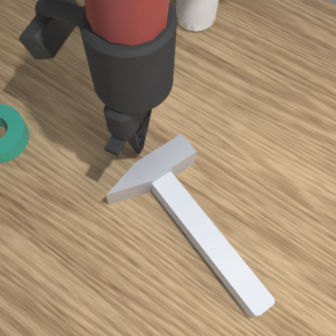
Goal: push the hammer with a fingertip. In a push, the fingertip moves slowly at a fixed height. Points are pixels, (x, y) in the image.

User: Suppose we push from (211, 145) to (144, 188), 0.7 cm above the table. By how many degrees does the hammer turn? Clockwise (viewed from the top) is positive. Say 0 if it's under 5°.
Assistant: 0
